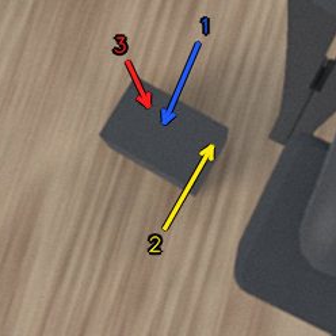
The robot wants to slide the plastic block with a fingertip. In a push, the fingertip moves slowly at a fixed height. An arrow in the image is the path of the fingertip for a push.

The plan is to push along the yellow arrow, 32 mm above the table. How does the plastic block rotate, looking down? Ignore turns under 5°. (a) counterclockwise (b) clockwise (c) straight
a
